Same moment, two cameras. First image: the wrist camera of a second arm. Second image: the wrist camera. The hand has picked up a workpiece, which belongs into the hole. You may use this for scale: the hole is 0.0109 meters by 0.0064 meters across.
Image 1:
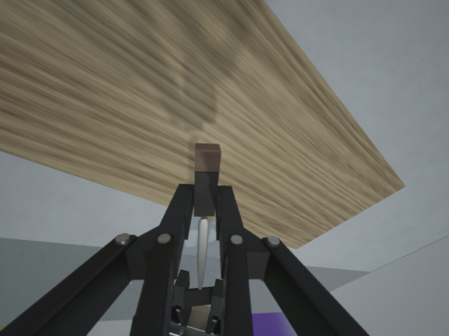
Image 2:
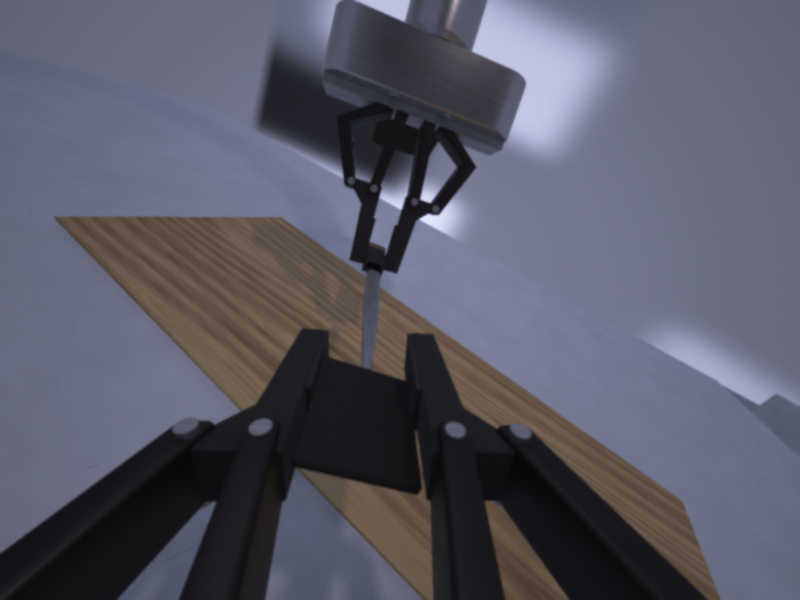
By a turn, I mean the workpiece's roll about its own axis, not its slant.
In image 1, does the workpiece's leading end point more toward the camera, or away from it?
toward
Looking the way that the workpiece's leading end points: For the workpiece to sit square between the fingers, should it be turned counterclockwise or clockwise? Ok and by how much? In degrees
counterclockwise, 18°
